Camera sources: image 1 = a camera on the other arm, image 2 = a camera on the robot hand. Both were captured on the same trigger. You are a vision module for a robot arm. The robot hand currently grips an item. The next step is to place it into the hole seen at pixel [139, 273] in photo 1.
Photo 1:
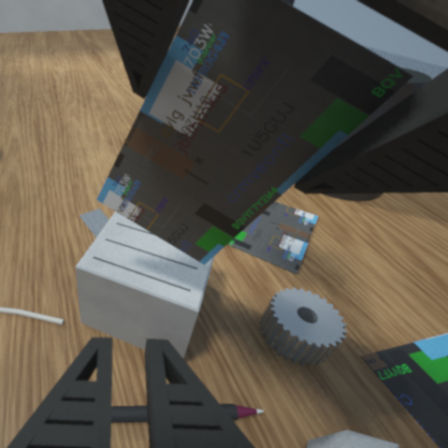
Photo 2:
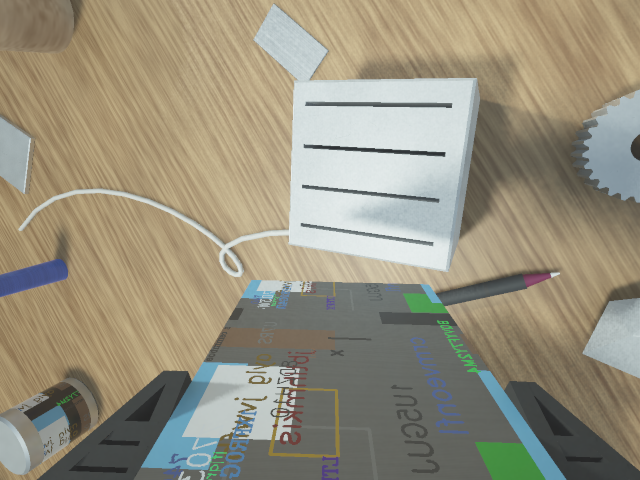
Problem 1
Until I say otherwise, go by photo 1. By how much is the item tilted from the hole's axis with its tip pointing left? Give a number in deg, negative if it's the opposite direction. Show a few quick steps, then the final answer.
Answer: Tip at (150, 231)
50 mm back along its center line: (219, 139)
If it were straight, that would be at (163, 118)
The difference has a component of 57.7 px right
At about 3.17 px/mm, that's 57.7 / 3.17 = 18.2 mm
Its tail end leans asin(18.2 / 50) = 21° that way, so its tip points left
Final answer: 21

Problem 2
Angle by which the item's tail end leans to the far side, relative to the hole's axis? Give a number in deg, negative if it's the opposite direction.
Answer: -6

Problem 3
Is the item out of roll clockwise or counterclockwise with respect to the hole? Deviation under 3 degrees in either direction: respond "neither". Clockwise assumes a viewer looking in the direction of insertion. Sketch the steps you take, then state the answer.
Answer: Across its tip, its midline runs from (99, 201) to (201, 263)
Matched to the hole, that would run from (100, 200) to (201, 264)
So it's rolled about 2° counterclockwise
Final answer: neither

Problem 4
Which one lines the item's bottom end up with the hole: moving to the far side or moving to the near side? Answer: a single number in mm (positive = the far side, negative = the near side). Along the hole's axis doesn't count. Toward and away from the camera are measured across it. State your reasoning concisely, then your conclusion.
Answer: Photo 1: tip at (150, 231), hole at (139, 273)
Photo 2: tip at (339, 283), hole at (362, 233)
Let g be the gap along the axis, d the offset away from photo 1's camera, and s the offset to the right in photo 1
s ≈ 3.0 mm
In photo 1 it looks 18.0 mm out along the axis: 0.66 g + 0.76 d - 0.01 s = 18.0
In photo 2 it looks 8.9 mm across the axis (down is positive): -0.91 d + 0.41 s = 8.9
Solving: g = 37.0 mm, d = -8.4 mm
Final answer: 8.4

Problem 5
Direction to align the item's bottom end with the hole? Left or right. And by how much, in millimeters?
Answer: Left, 3.0 mm

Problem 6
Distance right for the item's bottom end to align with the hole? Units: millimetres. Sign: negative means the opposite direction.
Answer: -3.0
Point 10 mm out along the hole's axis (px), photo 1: (140, 260)
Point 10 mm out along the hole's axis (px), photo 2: (354, 239)
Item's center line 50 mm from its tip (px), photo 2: (346, 385)
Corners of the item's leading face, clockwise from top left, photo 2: (256, 279), (424, 284), (423, 286), (256, 282)
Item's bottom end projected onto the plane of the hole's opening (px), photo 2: (373, 253)
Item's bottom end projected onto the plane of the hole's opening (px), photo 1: (143, 286)
